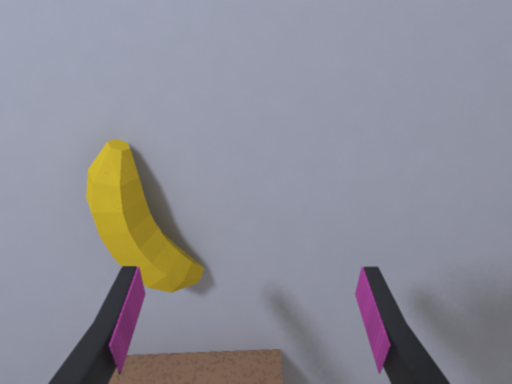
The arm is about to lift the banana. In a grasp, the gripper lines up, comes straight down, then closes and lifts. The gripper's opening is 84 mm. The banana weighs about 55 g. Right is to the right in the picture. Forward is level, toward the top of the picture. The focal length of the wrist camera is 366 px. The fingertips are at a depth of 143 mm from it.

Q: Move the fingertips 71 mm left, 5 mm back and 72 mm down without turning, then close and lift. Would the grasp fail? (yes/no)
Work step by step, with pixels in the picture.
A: Open fingertips: [48, 190] and [199, 190]
Their height above the table: 8 mm
Way in: clear.
The fingers overlap it by 20 mm from their tips.
Width at the pads: 32 mm
Once gripped, the pads press on it head-on.
Weight: about 55 g
Center of mass: [139, 233], 28 mm horizontally from the middle of where it's gripped
The pads can hold that.
Answer: no

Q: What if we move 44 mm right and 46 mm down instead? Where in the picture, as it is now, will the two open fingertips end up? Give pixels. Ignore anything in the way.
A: [254, 209] and [423, 210]

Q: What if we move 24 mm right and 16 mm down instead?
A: [208, 252] and [405, 252]

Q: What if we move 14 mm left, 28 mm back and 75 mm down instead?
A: [158, 220] and [297, 220]
